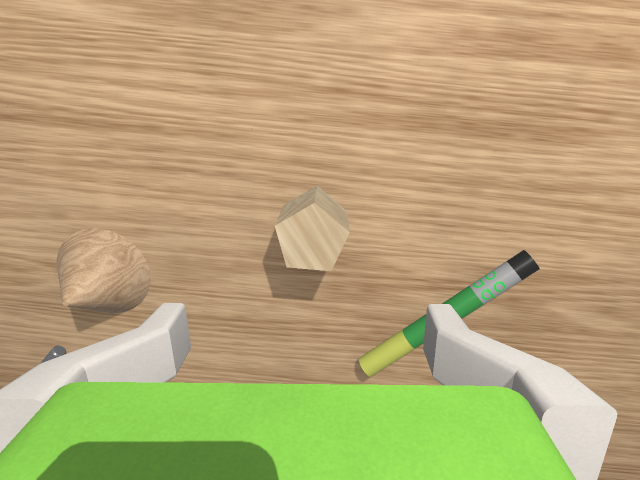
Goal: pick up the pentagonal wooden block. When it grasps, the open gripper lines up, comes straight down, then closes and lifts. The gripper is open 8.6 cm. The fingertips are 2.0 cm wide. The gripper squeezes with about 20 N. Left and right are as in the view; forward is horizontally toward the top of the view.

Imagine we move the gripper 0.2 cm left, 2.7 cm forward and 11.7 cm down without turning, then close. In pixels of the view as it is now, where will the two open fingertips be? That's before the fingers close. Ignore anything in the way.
(243, 183) and (384, 182)

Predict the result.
It slips out as the fingers close.
